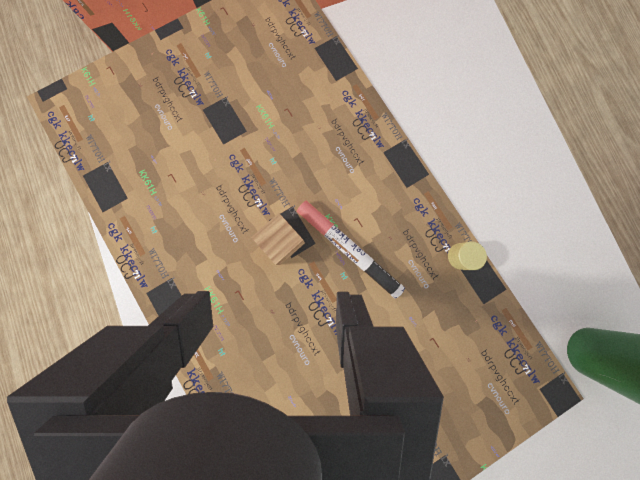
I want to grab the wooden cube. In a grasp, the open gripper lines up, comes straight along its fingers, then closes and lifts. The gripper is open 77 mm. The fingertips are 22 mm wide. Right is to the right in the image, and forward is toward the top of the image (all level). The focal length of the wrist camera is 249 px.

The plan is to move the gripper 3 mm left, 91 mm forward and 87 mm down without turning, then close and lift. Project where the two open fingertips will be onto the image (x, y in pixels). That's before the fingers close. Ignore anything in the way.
[249, 201] and [326, 202]

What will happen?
It slips out as the fingers close.
